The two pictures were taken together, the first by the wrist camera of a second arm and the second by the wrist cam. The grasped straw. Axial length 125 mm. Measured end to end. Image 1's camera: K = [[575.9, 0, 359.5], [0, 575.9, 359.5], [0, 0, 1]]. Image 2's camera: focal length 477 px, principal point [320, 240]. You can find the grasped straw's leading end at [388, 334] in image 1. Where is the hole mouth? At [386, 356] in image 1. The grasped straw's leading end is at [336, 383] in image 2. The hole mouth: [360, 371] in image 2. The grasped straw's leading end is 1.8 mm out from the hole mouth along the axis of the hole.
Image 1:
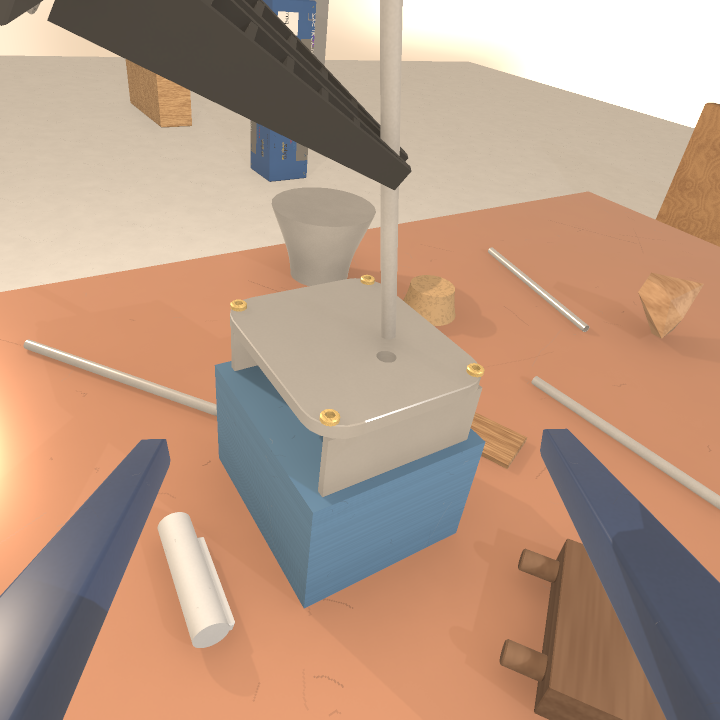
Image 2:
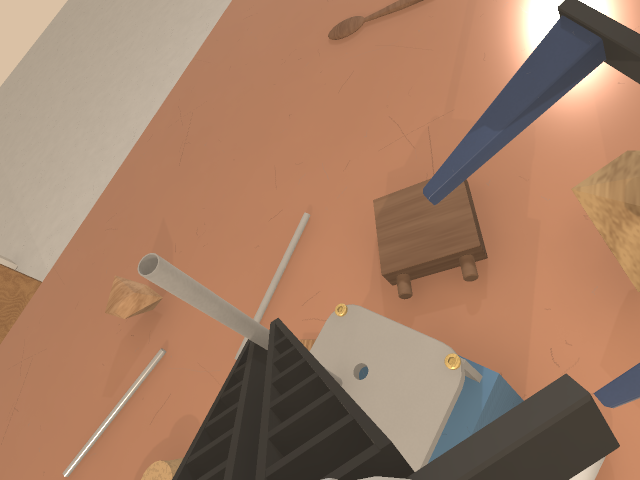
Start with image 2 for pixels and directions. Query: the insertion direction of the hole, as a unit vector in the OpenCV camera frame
[0.51, 0.47, 0.72]
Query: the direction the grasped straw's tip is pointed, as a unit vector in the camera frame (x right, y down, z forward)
[0.35, 0.45, 0.82]
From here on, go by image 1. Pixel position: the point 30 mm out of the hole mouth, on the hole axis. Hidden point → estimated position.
[399, 280]
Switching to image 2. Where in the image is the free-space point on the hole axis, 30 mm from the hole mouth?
[325, 350]
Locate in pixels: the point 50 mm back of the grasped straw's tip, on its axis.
[289, 353]
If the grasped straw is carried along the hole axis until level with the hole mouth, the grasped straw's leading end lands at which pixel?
[338, 384]
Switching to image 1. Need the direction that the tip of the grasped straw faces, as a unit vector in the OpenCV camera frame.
[0.03, 0.73, 0.69]
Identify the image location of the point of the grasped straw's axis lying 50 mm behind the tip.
[389, 210]
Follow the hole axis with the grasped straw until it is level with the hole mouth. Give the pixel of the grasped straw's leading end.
[387, 338]
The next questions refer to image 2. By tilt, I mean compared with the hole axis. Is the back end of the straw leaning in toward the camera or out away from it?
toward
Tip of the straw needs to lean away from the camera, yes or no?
No
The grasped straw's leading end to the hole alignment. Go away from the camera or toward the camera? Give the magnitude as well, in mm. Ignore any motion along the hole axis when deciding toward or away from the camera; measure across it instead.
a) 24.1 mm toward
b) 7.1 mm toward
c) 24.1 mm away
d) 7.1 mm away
b
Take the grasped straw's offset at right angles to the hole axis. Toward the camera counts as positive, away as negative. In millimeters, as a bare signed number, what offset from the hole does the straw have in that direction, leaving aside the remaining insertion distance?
-7.1
